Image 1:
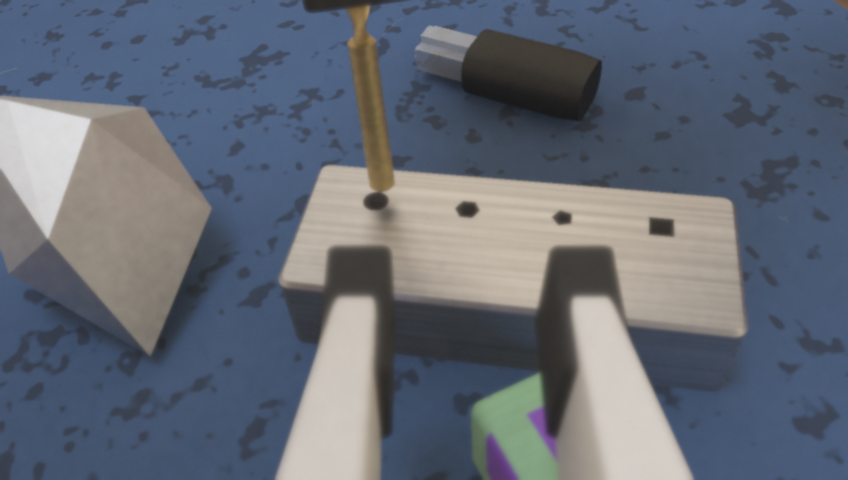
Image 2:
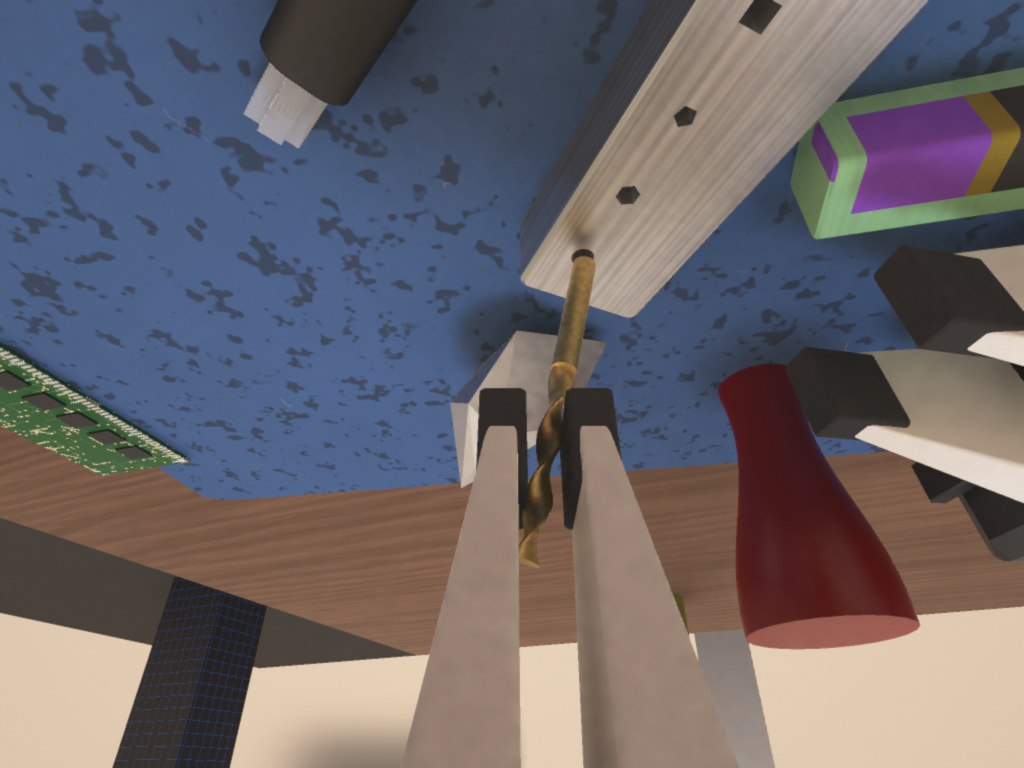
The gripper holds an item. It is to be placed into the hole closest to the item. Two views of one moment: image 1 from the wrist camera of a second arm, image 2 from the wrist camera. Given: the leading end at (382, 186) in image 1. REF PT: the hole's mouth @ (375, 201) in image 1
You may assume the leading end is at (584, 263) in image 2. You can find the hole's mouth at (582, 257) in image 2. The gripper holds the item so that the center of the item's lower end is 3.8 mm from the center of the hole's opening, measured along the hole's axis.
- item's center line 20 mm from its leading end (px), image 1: (369, 96)
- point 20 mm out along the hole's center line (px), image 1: (364, 126)
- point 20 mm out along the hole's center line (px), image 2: (588, 323)
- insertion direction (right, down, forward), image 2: [0.00, -0.82, 0.57]
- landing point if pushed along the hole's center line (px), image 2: (583, 251)
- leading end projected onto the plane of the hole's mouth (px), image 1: (384, 199)
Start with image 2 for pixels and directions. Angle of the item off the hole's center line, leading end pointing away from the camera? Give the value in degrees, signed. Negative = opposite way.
3
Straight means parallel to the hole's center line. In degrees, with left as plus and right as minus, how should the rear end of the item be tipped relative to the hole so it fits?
-11°
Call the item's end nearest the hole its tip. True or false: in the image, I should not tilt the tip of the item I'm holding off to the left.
False
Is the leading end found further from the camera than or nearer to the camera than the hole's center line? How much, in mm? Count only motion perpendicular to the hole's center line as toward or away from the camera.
nearer, 1.8 mm
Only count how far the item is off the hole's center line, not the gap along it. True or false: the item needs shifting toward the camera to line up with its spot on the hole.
False
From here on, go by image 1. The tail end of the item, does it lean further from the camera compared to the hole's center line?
yes
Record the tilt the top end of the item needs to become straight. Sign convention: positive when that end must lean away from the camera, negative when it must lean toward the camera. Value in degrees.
-12°
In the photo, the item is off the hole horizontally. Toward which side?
The right side
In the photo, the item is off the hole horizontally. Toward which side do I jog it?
The left side
